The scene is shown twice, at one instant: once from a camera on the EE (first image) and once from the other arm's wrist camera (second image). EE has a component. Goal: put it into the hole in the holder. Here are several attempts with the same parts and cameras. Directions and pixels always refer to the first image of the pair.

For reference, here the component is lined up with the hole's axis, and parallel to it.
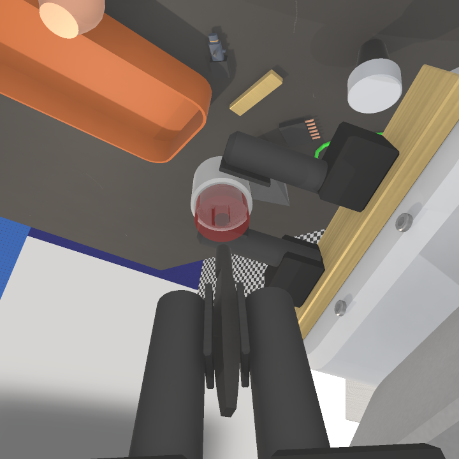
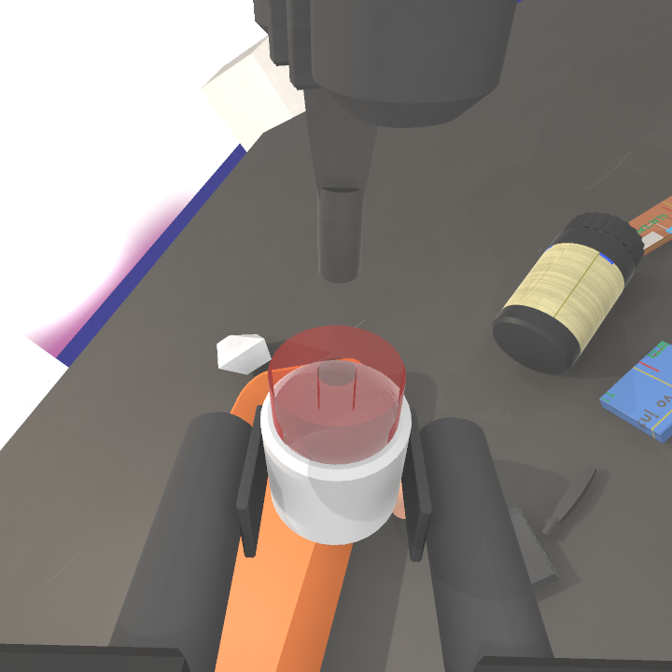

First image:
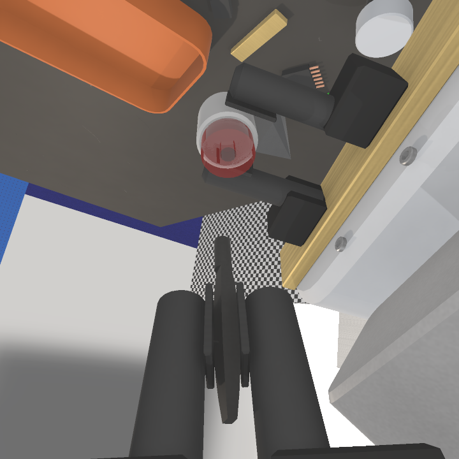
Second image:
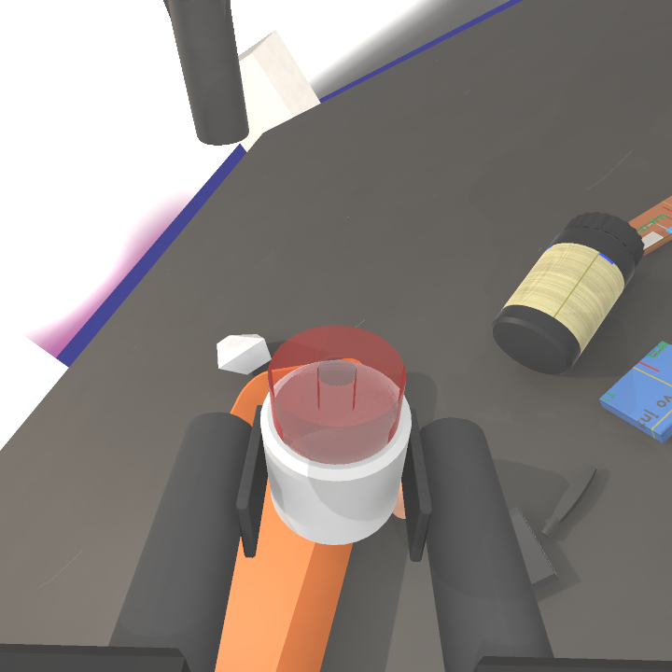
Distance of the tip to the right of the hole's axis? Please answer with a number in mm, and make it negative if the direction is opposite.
-2.6
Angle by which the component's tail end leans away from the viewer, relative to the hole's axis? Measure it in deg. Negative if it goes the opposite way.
3

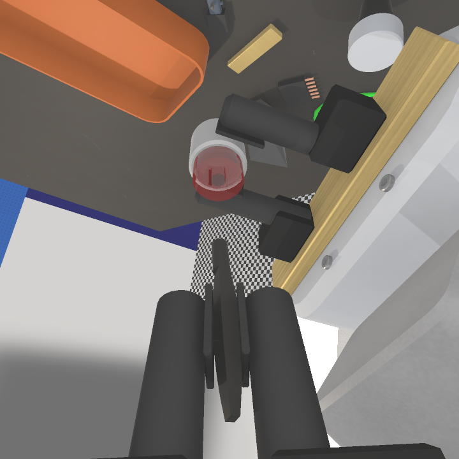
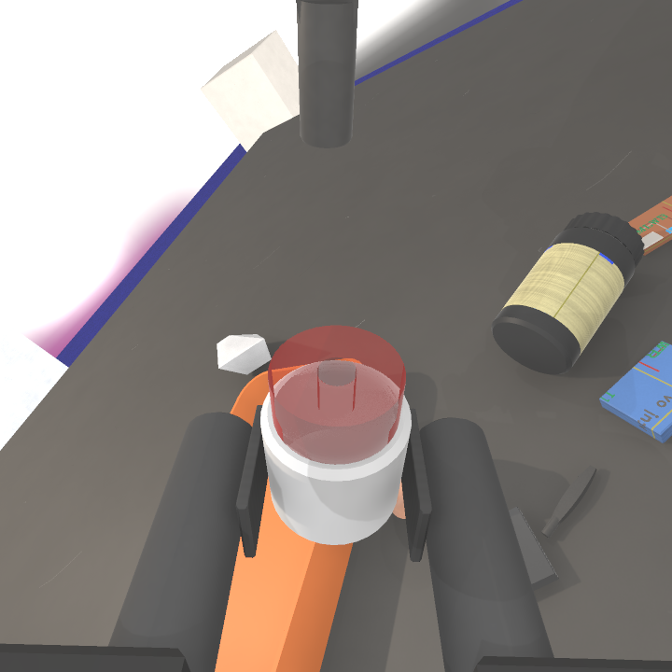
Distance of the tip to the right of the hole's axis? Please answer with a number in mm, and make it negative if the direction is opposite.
0.0
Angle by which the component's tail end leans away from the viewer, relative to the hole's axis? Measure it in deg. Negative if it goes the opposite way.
0

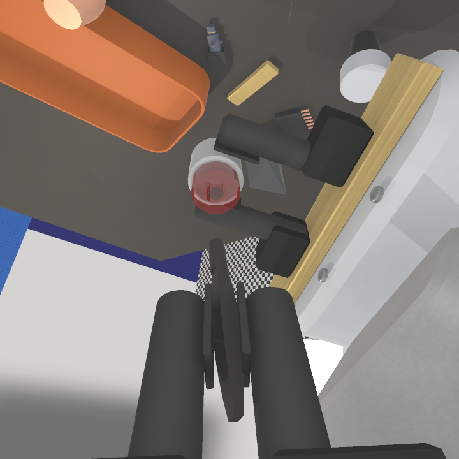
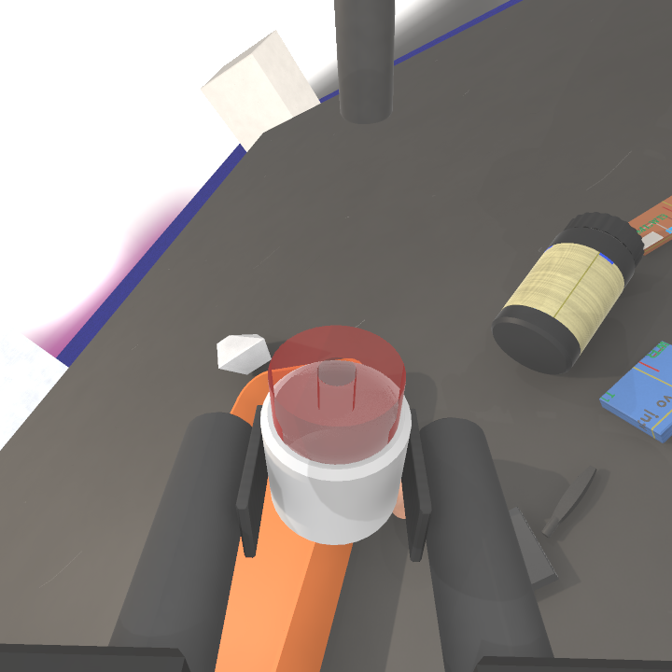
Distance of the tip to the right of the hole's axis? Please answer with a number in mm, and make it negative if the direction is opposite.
0.0
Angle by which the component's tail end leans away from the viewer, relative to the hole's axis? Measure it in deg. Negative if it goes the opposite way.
6
